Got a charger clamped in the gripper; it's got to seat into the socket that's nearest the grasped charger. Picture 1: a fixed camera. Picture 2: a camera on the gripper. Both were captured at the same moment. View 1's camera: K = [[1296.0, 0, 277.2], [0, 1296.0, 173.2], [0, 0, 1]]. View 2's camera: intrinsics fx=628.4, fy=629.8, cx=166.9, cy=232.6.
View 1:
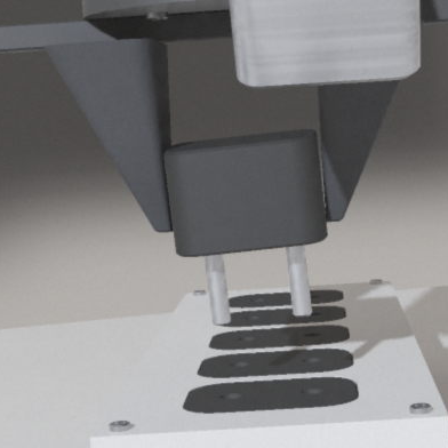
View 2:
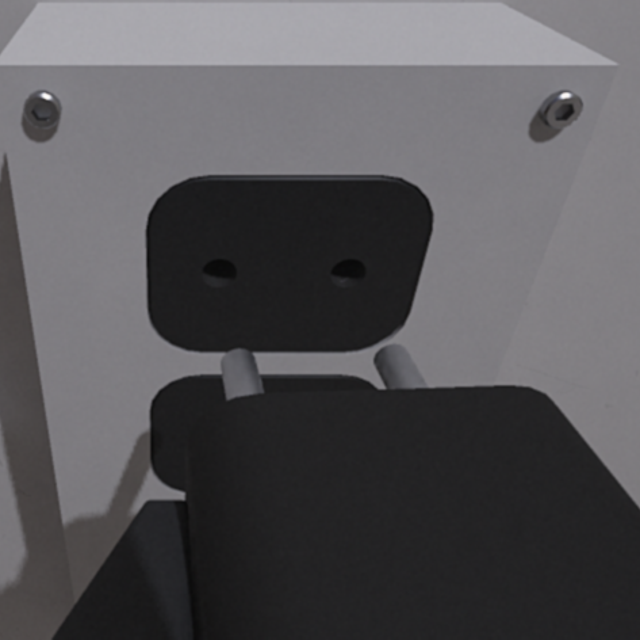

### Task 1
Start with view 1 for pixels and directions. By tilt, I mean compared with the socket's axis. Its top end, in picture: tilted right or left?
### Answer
left

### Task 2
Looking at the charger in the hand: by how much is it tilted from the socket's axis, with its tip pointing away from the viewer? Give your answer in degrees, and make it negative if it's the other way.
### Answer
+3

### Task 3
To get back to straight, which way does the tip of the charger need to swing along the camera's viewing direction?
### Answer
Toward the camera

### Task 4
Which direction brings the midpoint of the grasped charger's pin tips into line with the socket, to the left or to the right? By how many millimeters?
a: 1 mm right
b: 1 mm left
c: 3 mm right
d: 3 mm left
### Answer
a

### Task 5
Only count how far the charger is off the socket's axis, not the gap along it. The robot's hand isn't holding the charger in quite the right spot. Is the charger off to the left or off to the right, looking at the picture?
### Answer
It's off to the left.
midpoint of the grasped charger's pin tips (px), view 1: (262, 319)
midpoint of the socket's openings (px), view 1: (271, 393)
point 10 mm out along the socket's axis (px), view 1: (268, 351)
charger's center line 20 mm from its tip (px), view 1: (252, 235)
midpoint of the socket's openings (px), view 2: (283, 273)
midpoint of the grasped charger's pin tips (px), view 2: (313, 357)
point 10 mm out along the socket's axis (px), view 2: (295, 317)
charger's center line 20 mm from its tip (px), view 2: (365, 495)
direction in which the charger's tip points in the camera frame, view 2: [-0.05, -0.49, 0.87]
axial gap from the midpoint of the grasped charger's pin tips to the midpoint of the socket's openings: 18 mm
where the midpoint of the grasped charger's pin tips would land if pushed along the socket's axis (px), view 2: (290, 273)
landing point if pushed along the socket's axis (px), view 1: (267, 394)

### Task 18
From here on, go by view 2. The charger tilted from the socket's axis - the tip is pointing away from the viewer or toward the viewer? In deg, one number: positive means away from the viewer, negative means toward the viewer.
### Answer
+2

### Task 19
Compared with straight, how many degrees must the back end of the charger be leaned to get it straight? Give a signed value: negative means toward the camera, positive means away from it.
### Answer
+2°
